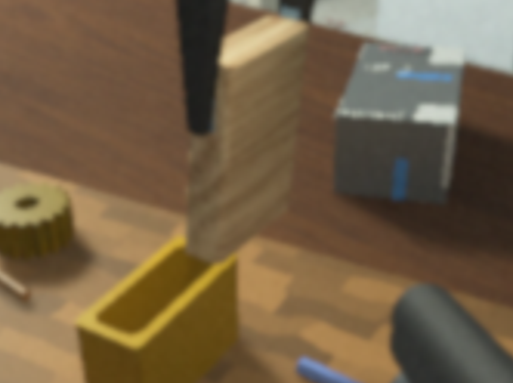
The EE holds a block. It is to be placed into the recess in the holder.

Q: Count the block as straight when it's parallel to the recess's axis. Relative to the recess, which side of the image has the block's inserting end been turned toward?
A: Left
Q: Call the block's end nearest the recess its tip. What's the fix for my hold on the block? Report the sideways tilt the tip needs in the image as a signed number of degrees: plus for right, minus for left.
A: 5°
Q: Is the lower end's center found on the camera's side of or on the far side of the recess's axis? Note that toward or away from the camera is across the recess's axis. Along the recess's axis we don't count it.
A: Far side
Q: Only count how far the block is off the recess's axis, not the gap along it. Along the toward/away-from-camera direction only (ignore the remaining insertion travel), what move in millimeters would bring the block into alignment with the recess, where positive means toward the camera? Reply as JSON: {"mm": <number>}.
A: {"mm": 25.2}
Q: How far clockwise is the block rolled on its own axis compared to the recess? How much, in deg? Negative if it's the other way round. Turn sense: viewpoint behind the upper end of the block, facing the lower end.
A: 0
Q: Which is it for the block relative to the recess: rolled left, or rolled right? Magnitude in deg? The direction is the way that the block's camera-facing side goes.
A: 0°
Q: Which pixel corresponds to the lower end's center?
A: (238, 227)
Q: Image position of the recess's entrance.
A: (159, 286)
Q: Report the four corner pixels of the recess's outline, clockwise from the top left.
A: (89, 319), (180, 242), (224, 256), (135, 338)
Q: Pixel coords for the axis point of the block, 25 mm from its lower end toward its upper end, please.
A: (243, 173)
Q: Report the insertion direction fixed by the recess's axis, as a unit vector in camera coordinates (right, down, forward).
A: [0.07, 0.85, 0.52]
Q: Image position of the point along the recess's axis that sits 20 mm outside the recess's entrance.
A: (156, 244)
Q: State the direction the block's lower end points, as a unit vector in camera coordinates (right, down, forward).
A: [-0.02, 0.85, 0.52]
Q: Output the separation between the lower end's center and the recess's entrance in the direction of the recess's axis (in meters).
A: 0.0100
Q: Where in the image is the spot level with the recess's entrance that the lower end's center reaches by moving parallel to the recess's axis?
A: (239, 247)
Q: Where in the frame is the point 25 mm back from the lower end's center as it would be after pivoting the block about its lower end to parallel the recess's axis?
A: (237, 173)
